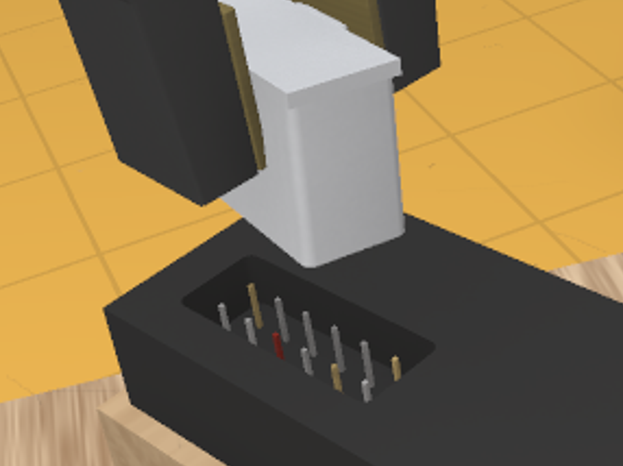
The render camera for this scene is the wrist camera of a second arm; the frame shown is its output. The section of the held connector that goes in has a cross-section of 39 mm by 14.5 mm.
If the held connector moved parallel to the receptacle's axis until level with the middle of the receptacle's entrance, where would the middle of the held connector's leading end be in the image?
(311, 334)
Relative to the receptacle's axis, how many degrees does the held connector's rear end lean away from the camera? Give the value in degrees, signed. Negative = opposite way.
+5.2
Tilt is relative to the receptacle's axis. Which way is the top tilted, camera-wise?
Away from the camera.
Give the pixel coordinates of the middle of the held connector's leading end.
(284, 196)
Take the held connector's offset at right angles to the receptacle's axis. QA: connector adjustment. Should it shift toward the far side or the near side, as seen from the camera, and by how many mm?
Far side, 2.9 mm
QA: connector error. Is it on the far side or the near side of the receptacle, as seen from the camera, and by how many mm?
Near side, 2.9 mm
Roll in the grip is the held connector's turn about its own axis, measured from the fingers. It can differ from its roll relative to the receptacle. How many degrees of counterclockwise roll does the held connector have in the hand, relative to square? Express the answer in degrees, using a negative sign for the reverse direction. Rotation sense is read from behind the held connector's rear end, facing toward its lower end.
-10.2
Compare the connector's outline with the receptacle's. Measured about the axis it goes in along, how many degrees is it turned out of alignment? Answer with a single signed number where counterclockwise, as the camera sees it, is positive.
-14.5 degrees
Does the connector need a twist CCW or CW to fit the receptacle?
It needs a 14.5° twist CCW.
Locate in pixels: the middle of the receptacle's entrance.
(303, 322)
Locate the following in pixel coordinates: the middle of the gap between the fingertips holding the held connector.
(282, 111)
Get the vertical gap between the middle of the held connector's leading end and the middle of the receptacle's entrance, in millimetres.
23.4 mm
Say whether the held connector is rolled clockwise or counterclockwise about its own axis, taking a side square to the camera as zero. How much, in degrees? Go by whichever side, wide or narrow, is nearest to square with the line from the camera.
counterclockwise, 24.9°
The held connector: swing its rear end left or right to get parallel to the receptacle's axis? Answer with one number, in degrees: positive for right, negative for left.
-3.5
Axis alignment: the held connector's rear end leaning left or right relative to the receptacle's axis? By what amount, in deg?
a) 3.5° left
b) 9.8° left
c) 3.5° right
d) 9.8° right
c
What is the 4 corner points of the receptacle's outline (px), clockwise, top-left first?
(176, 301), (250, 252), (440, 345), (365, 405)
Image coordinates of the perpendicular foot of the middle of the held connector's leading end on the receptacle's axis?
(276, 185)
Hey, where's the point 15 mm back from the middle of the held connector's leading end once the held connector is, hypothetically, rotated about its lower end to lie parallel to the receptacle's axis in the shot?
(265, 97)
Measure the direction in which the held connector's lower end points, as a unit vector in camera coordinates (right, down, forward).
[0.09, 0.88, 0.46]
